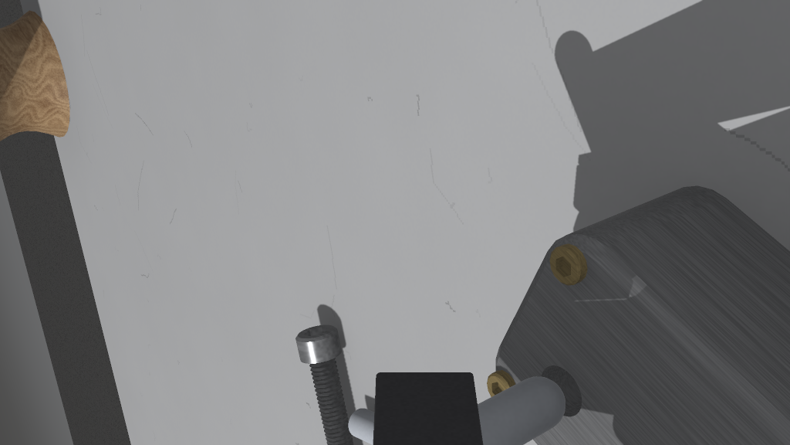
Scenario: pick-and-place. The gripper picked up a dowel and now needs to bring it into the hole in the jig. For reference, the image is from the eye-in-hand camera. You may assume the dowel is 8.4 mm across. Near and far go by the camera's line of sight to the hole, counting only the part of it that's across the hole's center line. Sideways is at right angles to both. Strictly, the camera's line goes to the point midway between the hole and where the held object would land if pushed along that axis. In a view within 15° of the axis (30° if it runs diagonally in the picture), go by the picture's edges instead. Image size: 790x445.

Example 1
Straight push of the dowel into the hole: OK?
Yes. It's lined up and straight, so guide it straight in.
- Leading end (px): [556, 393]
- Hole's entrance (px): [560, 391]
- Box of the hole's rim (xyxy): [540, 365, 581, 416]
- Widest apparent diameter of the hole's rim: 56 px
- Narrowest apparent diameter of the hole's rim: 34 px
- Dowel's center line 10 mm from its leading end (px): [511, 418]
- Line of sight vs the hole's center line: 51 deg
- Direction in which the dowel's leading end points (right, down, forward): [0.78, -0.27, 0.56]
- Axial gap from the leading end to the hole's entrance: 1.0 mm
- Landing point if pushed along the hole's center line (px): [560, 391]
